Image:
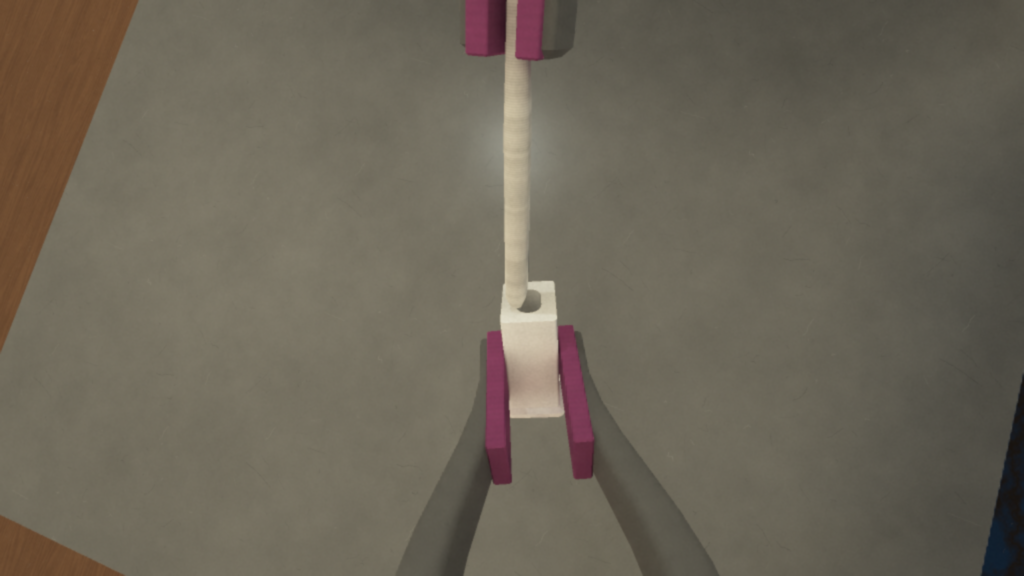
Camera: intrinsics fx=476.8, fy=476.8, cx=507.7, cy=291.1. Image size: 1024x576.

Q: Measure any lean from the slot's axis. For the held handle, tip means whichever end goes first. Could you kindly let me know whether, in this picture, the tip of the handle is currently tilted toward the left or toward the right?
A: The tip is tilted toward the left.
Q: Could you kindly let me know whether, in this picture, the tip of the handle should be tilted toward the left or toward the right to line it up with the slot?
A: The tip should be tilted toward the right.
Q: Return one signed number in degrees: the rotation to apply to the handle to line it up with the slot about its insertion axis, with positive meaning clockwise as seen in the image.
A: -7
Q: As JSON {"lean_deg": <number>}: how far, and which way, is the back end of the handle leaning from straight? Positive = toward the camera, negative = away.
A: {"lean_deg": 3}
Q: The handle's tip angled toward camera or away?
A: away
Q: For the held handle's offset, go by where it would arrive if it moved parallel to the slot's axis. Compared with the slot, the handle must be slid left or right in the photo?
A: Right
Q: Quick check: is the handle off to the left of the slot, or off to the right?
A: It's off to the left.
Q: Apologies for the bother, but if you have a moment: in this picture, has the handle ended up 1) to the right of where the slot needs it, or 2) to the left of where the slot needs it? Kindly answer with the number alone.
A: 2
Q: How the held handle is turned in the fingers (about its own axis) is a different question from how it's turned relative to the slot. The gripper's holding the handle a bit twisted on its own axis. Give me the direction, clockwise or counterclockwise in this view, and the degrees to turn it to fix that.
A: Clockwise, 14°
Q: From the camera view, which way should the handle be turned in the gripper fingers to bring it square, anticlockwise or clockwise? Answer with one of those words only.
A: clockwise
